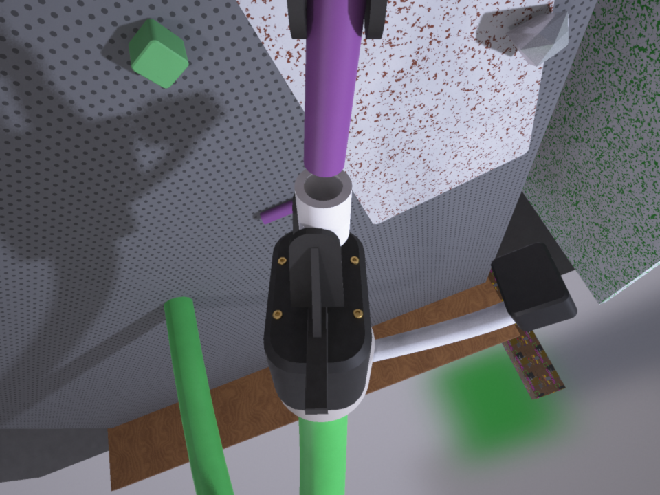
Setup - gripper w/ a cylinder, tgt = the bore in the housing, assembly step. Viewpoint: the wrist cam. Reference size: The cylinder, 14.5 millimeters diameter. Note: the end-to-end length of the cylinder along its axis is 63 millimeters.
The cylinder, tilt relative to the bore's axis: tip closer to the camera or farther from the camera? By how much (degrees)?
Closer, 1°
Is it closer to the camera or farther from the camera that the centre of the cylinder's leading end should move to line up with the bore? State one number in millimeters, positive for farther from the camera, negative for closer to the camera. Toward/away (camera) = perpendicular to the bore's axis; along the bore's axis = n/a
2
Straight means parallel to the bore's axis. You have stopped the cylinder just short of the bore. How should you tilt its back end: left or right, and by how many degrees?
Left, 4°
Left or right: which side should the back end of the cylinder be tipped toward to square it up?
Left
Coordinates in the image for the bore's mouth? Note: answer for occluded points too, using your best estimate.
(323, 185)
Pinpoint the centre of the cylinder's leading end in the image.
(324, 162)
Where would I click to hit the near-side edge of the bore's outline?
(323, 200)
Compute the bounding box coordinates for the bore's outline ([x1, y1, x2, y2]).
[303, 171, 342, 200]
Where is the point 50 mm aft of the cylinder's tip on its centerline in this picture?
(335, 14)
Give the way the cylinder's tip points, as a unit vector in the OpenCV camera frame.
[-0.08, 0.56, 0.82]
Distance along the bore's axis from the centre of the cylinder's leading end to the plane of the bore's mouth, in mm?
15 mm
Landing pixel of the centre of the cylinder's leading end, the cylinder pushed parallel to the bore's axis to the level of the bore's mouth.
(324, 189)
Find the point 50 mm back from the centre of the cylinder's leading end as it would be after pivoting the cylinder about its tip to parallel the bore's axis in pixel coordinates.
(321, 16)
